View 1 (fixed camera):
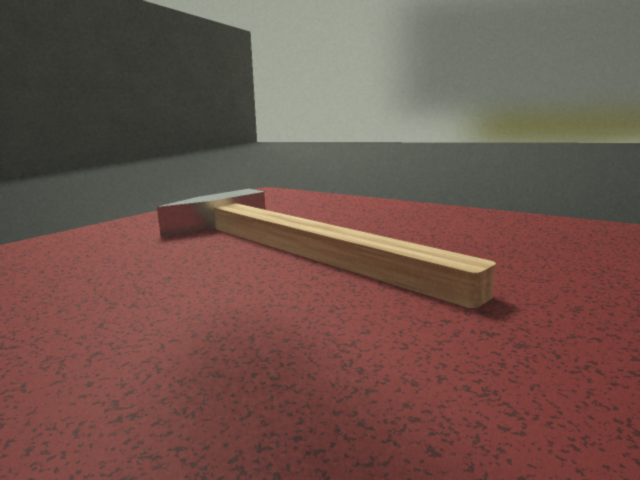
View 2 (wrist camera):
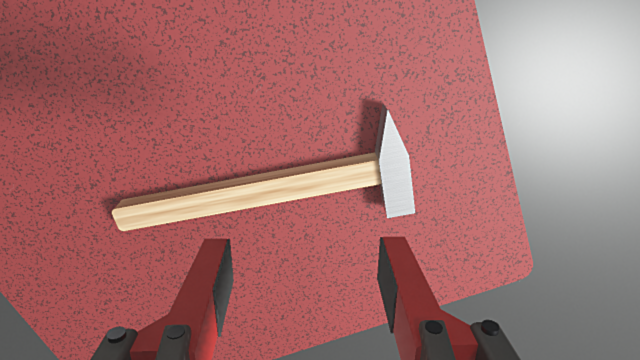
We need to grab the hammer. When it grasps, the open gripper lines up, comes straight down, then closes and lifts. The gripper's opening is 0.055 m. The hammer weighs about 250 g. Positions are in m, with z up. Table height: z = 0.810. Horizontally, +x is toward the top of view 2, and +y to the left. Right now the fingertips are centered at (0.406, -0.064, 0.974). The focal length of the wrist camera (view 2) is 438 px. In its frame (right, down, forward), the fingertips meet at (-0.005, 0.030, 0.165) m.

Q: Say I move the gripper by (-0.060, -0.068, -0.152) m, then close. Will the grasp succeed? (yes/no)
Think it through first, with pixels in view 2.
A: Open fingertips: (359, 209) and (432, 209)
Their height above the table: 0.013 m
Way in: clear.
The fingers overlap it by 0.008 m from their tips.
Width at the pads: 0.021 m
Once gripped, the pads press on it about 5° from head-on.
Weight: about 250 g
Center of mass: (372, 173), 0.033 m horizontally from the middle of where it's gripped
The pads can hold that.
Answer: yes

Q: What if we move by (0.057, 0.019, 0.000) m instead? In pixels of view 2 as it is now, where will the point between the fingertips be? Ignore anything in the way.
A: (245, 112)

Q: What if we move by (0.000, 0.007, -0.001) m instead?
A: (286, 258)

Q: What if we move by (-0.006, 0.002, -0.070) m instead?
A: (301, 193)

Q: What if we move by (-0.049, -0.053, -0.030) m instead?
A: (415, 305)
